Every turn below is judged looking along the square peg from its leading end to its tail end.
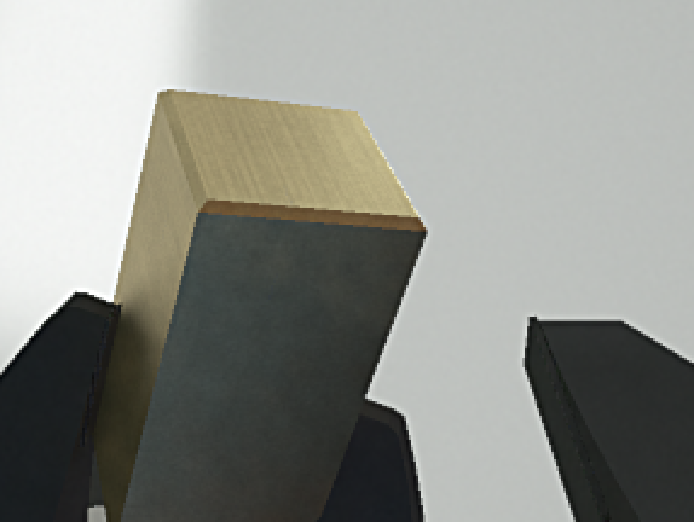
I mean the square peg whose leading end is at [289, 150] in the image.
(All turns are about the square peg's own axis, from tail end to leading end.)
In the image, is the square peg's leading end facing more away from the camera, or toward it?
Toward

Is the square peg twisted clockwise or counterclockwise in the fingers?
Counterclockwise

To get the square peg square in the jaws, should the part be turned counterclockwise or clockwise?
Clockwise
